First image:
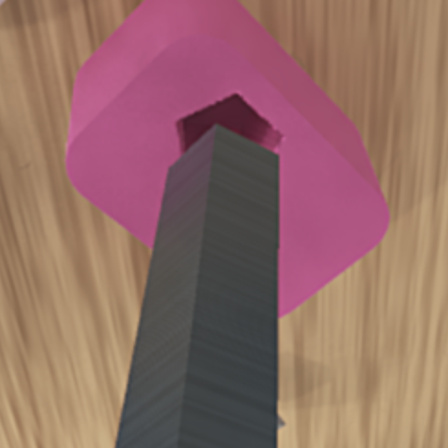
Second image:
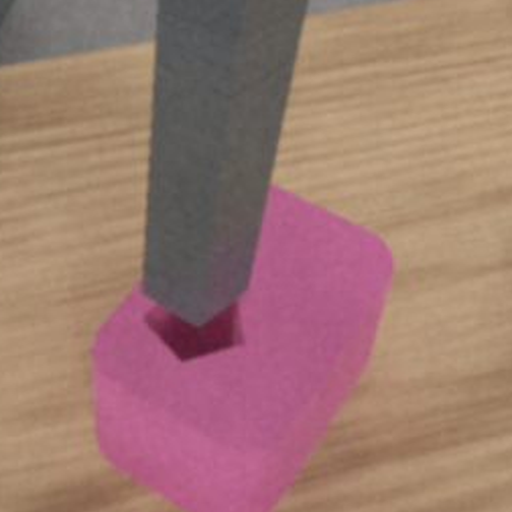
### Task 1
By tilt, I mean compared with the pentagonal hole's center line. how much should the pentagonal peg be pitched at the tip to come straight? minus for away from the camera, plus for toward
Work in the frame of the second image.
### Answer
+6.7°
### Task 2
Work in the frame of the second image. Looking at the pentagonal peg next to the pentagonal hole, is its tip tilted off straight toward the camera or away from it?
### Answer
Its tip is tilted off away from the camera.
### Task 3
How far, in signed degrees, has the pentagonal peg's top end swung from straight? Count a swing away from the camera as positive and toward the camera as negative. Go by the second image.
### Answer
-6.7°
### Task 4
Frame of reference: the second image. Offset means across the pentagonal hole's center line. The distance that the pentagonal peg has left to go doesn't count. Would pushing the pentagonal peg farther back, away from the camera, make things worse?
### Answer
No
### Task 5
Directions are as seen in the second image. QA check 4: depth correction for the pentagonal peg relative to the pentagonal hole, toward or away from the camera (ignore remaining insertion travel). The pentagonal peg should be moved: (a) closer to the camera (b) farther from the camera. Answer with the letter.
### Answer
b
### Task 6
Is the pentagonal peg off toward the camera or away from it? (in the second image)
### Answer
toward
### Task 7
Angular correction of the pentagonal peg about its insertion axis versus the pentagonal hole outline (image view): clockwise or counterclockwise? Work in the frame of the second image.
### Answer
clockwise
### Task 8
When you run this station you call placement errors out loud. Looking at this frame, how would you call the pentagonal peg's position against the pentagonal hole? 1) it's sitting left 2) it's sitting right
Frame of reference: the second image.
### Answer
1
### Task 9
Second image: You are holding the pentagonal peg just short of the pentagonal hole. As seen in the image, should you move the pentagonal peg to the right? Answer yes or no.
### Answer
Yes
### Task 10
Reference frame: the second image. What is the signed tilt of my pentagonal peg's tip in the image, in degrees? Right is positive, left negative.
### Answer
-1.9°
